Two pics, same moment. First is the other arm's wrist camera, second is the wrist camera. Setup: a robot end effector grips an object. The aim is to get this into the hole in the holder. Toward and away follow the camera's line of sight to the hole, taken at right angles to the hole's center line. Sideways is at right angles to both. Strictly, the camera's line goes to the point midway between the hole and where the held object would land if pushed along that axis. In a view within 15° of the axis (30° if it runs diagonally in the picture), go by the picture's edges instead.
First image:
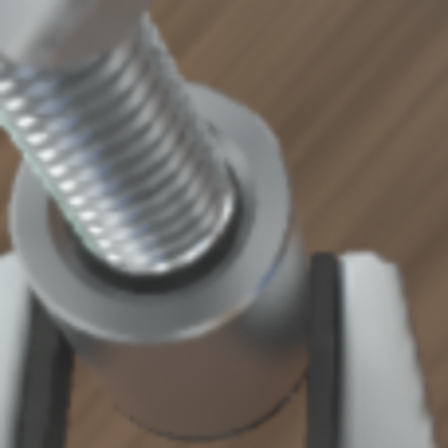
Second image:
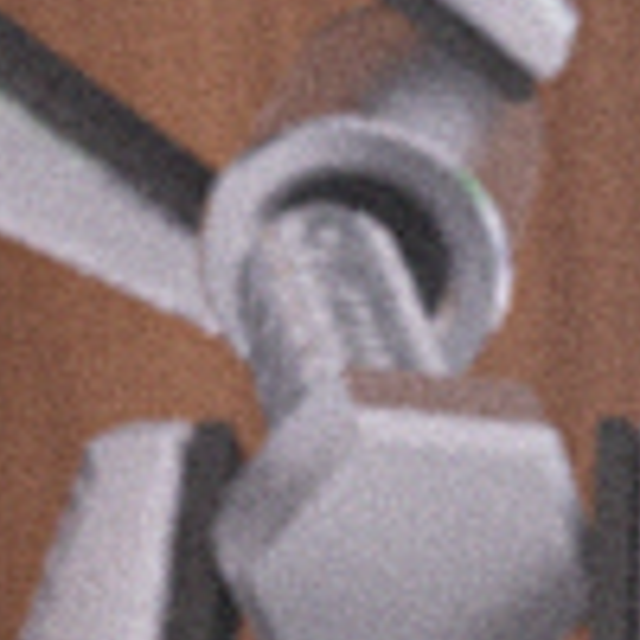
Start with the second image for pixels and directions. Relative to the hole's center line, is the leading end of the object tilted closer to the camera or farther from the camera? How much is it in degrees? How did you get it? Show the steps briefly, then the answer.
Leading end at (318, 282)
30 mm back along its center line: (389, 485)
If it were straight, that would be at (222, 500)
The difference has a component of 67.7 px closer to the camera
At about 18.69 px/mm, that's 67.7 / 18.69 = 3.6 mm
Its back end leans asin(3.6 / 30) = 7° that way, so its leading end points farther from the camera
Answer: Farther, 7°
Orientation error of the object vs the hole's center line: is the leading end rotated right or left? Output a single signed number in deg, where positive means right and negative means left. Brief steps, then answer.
Leading end at (318, 282)
30 mm back along its center line: (389, 485)
If it were straight, that would be at (222, 500)
The difference has a component of 147.9 px right
At about 21.01 px/mm, that's 147.9 / 21.01 = 7.0 mm
Its back end leans asin(7.0 / 30) = 13° that way, so its leading end points left
Answer: -13
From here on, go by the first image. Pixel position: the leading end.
(160, 208)
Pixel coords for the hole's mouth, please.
(151, 204)
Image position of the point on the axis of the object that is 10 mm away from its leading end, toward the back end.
(104, 117)
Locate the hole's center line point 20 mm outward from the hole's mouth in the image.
(95, 66)
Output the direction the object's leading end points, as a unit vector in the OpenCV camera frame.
[0.19, 0.49, 0.85]
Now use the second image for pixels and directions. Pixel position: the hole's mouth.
(352, 269)
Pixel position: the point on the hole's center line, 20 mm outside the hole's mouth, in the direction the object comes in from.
(297, 401)
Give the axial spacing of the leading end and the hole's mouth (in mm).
2.5 mm
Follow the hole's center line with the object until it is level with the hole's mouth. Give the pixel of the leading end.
(325, 267)
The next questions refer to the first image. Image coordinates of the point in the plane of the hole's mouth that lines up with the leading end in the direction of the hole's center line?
(165, 223)
